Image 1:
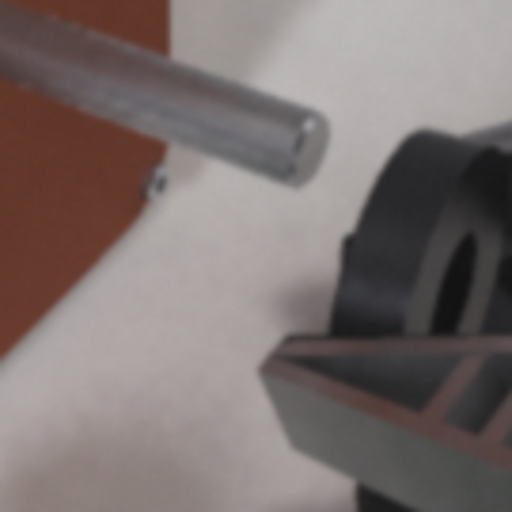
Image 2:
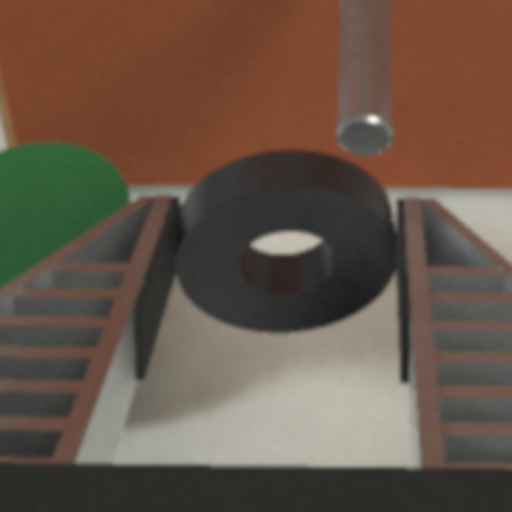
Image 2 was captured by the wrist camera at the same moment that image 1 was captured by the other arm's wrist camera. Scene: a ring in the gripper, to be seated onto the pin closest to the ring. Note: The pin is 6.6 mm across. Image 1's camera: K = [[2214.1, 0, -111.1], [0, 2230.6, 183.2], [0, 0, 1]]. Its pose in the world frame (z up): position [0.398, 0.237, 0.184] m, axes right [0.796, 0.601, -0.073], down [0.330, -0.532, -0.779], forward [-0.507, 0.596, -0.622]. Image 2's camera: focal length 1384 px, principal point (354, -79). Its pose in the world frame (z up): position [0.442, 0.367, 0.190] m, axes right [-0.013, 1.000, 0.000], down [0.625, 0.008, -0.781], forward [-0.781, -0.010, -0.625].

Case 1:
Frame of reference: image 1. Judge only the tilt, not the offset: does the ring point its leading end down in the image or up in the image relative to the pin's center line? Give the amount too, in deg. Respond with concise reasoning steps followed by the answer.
Leading end at (383, 276)
10 mm back along its center line: (510, 313)
If it were straight, that would be at (504, 324)
The difference has a component of 11.5 px up in the image
At about 13.48 px/mm, that's 11.5 / 13.48 = 0.9 mm
Its rear end leans asin(0.9 / 10) = 5° that way, so its leading end points down in the image
=> 5° down

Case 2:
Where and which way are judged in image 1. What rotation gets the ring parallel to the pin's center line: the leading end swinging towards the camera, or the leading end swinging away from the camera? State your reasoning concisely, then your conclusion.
If it were straight, the ring would be seen about 72° from end-on
It's seen about 75° from end-on
Its rear end leans 75 - 72 = 3° away from the camera, so its leading end points towards the camera
=> Away

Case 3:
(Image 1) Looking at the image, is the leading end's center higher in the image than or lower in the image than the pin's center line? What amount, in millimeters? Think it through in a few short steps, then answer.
Leading end at (383, 276), pin at (312, 152)
Gap along the axis ≈ 10.8 mm
Pushed straight on, it lands at (259, 228)
Its miss has a component of 89.8 px down in the image
Scale that way ≈ 12.56 px/mm
Offset = 89.8 / 12.56 = 7.1 mm
=> 7.1 mm lower

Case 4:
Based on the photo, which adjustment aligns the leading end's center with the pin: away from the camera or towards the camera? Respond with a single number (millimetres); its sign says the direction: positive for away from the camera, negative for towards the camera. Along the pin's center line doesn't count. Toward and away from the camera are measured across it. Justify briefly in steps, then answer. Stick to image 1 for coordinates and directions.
Image 1: leading end at (383, 276), pin at (312, 152)
Image 2: leading end at (285, 223), pin at (364, 138)
Let g be the gap along the axis, d the offset away from image 1's camera, and s the offset downward in image 1
s ≈ 7.2 mm
In image 1 it looks 8.3 mm out along the axis: 0.94 g + 0.35 d - 0.01 s = 8.3
In image 2 it looks -8.6 mm across the axis (right is positive): 0.74 d - 0.67 s = -8.6
Solving: g = 10.8 mm, d = -5.1 mm
=> 5.1
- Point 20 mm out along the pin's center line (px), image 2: (363, 283)
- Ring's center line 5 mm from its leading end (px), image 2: (287, 259)
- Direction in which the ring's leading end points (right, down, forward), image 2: [-0.08, -0.60, 0.80]
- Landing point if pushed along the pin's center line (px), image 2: (290, 148)

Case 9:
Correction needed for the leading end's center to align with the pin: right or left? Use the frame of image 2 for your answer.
Right

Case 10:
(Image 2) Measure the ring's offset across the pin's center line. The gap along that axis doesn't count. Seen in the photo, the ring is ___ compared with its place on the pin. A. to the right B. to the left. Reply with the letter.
B
